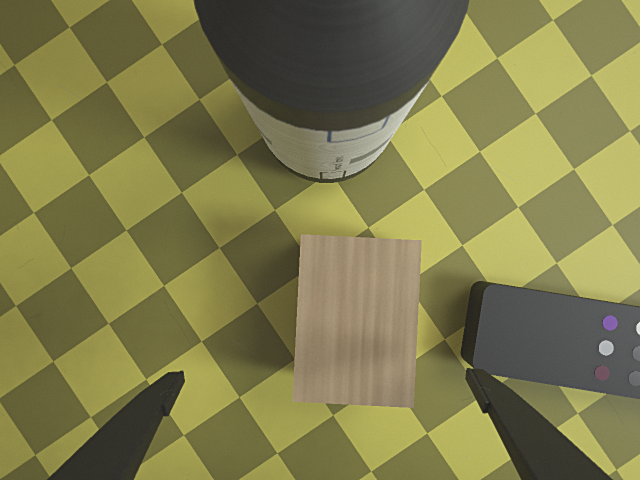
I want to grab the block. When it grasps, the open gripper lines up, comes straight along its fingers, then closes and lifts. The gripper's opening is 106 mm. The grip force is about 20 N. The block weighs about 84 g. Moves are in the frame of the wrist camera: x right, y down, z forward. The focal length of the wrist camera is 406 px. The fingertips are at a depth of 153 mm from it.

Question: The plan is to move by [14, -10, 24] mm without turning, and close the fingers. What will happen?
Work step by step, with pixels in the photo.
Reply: Open fingertips: [234, 335] and [477, 332]
Their height above the table: 34 mm
Way in: clear.
The fingers overlap it by 6 mm from their tips.
Width at the pads: 51 mm
Once gripped, the pads press on it head-on.
Weight: about 84 g
Center of mass: [353, 313]
The pads can hold that.
Answer: It's held firmly, and lifts cleanly.
